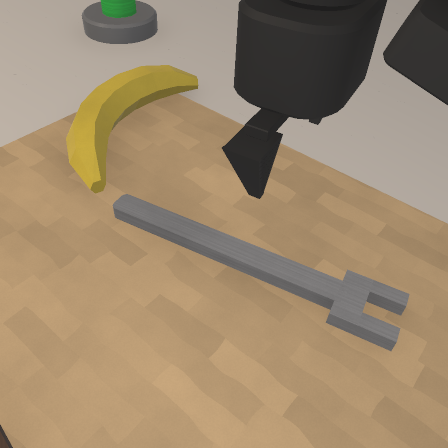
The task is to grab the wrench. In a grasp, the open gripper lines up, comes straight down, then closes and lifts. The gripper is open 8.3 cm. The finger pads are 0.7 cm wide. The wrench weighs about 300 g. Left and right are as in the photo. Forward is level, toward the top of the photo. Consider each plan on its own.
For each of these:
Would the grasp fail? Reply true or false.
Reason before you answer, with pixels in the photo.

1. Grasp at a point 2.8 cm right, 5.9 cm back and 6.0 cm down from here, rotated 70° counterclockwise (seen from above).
Open fingertips: (281, 251) and (384, 338)
Their height above the table: 0.2 cm
Way in: a finger hits the wrench at (385, 334).
Answer: true

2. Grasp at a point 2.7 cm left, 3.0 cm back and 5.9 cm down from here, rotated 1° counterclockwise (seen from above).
Open fingertips: (207, 297) and (265, 215)
Their height above the table: 0.3 cm
Way in: clear.
The fingers overlap it by 0.7 cm from their tips.
Width at the pads: 1.6 cm
Once gripped, the pads press on it head-on.
Weight: about 300 g
Center of mass: (257, 262), 1.5 cm horizontally from the middle of where it's gripped
The pads can hold that.
Answer: false

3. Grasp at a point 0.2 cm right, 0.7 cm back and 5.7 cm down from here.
Open fingertips: (253, 266) and (303, 193)
Their height above the table: 0.6 cm
Way in: a finger hits the wrench at (258, 265).
Answer: true

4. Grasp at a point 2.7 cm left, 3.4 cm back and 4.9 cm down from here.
Open fingertips: (207, 291) and (269, 209)
Their height above the table: 1.4 cm
Way in: clear.
Between the pads: nothing. They close 0.4 cm short of it.
Answer: true

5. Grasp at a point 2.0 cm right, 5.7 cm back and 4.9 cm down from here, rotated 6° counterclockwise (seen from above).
Open fingertips: (298, 331) and (335, 232)
Their height above the table: 1.4 cm
Way in: clear.
Between the pads: nothing. They close 0.4 cm short of it.
Answer: true
